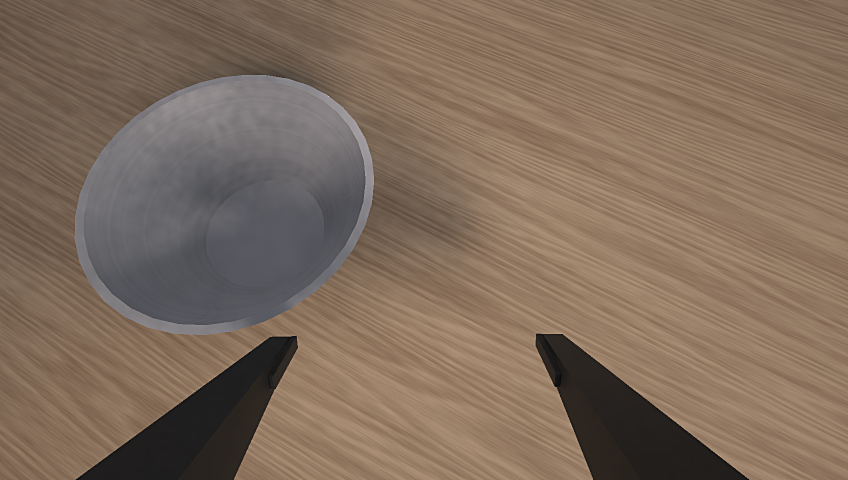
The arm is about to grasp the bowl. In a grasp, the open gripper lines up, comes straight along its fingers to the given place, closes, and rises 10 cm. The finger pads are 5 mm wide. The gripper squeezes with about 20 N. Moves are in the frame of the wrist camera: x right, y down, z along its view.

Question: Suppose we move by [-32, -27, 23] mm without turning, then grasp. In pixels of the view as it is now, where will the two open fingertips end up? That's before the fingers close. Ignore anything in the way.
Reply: [233, 257] and [437, 255]

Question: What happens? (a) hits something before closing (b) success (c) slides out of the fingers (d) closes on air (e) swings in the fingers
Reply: e

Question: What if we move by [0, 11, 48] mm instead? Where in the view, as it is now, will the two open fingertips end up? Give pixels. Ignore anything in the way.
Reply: [329, 340] and [507, 338]
